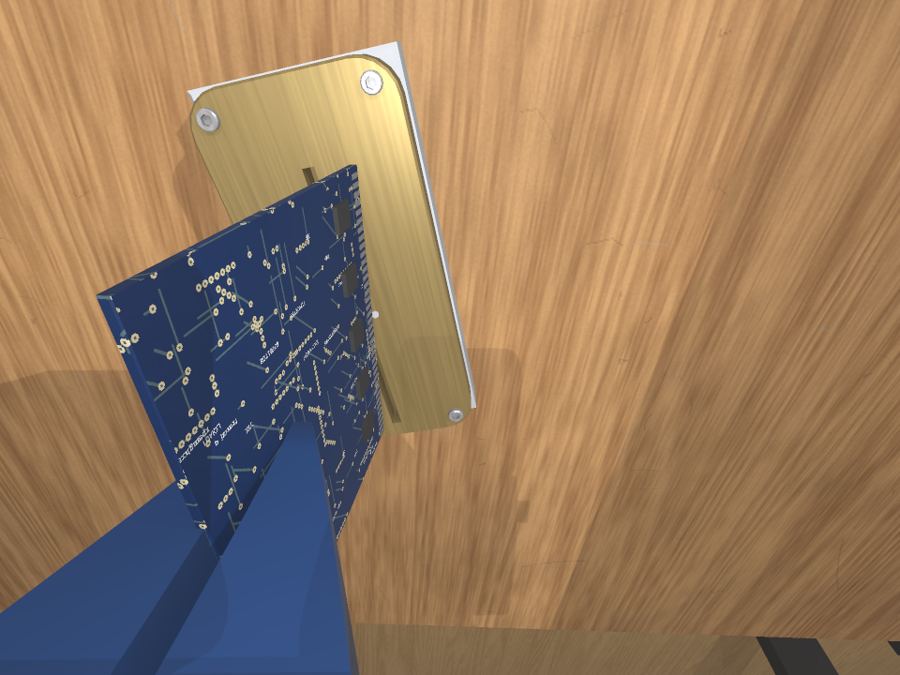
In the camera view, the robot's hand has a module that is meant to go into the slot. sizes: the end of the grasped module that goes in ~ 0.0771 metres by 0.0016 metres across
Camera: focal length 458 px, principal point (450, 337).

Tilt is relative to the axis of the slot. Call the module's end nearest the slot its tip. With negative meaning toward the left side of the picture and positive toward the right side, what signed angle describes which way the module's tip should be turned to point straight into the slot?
-10°
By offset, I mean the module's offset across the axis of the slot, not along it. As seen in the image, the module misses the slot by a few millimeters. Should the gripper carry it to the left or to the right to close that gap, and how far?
To the left, 2.6 mm
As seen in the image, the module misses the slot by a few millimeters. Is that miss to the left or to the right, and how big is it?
To the right, 2.6 mm
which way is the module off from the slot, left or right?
right
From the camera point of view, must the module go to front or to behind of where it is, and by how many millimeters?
To behind, 1.6 mm
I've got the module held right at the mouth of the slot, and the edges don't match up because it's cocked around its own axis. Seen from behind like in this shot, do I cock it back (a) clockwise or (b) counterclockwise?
b
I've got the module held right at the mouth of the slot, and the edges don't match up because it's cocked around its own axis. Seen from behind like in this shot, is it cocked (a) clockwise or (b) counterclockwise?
a
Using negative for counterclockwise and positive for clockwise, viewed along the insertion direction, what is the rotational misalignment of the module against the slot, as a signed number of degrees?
+11°
